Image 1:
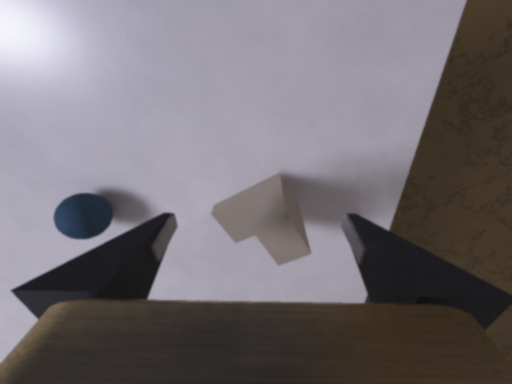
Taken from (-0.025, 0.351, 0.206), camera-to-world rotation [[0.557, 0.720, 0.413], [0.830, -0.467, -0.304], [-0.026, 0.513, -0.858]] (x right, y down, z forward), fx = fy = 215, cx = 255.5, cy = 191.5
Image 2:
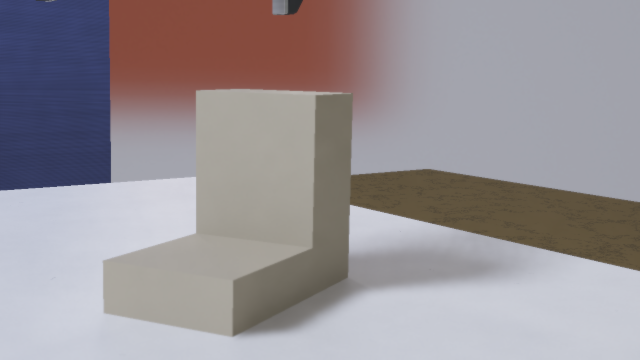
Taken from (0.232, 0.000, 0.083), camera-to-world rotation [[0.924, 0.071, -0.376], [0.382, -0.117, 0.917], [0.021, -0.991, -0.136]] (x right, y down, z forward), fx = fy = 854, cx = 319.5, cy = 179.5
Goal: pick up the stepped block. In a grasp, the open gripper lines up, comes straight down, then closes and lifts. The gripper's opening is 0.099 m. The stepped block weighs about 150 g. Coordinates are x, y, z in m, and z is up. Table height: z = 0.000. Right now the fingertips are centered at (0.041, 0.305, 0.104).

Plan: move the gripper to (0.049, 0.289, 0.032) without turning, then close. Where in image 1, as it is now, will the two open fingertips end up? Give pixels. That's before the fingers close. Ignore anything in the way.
(196, 184) and (303, 184)

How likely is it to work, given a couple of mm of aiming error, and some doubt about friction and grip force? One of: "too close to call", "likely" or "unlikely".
unlikely

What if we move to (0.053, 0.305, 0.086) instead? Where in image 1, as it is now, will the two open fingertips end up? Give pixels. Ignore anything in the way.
(197, 214) and (340, 215)

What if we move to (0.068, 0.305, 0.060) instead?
(217, 207) and (337, 208)
